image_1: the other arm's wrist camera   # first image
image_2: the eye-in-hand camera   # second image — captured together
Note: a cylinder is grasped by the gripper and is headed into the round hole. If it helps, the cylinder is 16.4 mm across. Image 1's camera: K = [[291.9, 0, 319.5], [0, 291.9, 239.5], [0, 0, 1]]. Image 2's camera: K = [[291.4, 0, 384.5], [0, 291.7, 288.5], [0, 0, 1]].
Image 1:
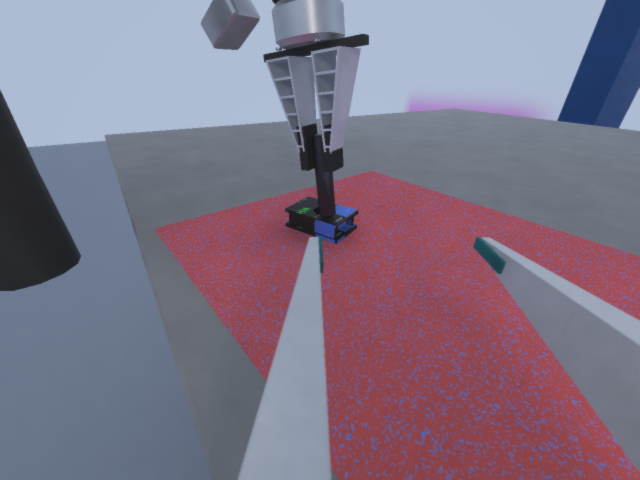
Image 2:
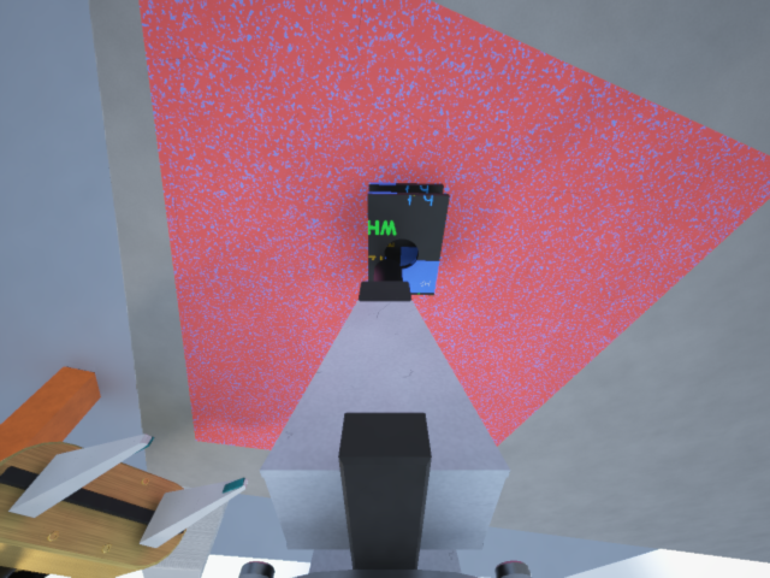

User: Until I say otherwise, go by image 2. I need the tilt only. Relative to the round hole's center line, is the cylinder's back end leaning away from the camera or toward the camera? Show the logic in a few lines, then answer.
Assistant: Tip at (387, 270)
10 mm back along its center line: (388, 277)
If it were straight, that would be at (388, 279)
The difference has a component of 1.9 px toward the camera
At about 1.47 px/mm, that's 1.9 / 1.47 = 1.3 mm
Its back end leans asin(1.3 / 10) = 7° that way, so its tip points away from the camera
Final answer: Toward
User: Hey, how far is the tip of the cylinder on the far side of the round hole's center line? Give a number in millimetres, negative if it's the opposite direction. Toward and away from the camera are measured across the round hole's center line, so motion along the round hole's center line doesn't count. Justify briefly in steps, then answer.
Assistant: Image 2: tip at (387, 270), round hole at (401, 254)
Image 1: tip at (327, 214), round hole at (322, 210)
Let g be the gap along the axis, d the offset away from image 2's camera, and s the offset to the right in image 2
s ≈ -8.5 mm
In image 2 it looks 8.2 mm out along the axis: 0.5 g + 0.87 d + 0.04 s = 8.2
In image 1 it looks -4.1 mm out along the axis: 0.91 g - 0.18 d + 0.37 s = -4.1
Solving: g = 0.8 mm, d = 9.4 mm
Final answer: +9.4
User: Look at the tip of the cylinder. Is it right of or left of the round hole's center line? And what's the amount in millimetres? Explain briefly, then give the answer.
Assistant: Tip at (387, 270), round hole at (401, 254)
Gap along the axis ≈ 0.9 mm
Pushed straight in, it lands at (387, 269)
Its miss has a component of 14.6 px left
Scale that way ≈ 1.71 px/mm
Offset = 14.6 / 1.71 = 8.5 mm
Final answer: Left, 8.5 mm
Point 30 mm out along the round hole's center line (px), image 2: (405, 284)
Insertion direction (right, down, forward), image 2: [-0.01, -0.59, 0.81]
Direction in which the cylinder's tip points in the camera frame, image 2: [0.00, -0.48, 0.88]
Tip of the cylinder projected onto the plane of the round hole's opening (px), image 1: (327, 215)
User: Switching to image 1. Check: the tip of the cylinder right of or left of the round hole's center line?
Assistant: Right
